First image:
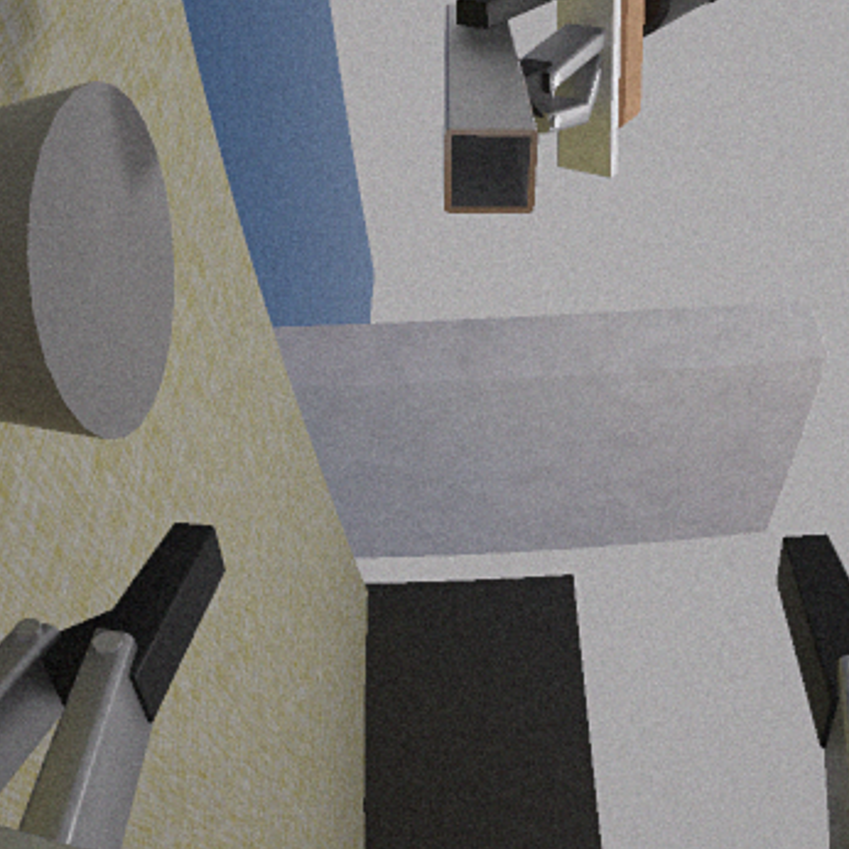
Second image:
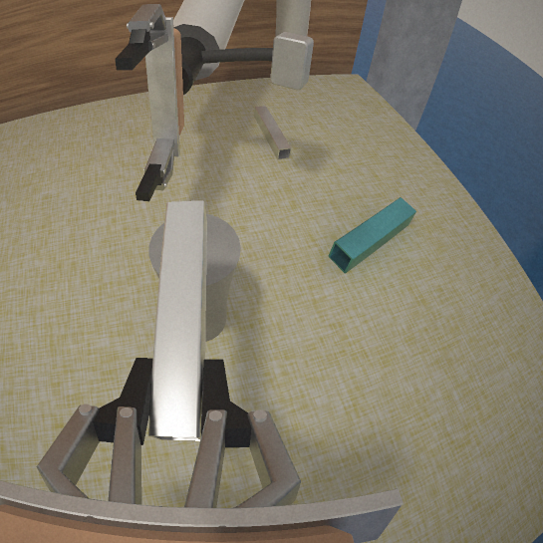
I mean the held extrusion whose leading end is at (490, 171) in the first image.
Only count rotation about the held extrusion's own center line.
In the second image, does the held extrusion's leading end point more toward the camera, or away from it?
Away

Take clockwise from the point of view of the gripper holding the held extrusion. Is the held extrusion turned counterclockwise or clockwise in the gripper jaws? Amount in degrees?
Counterclockwise, 4 degrees
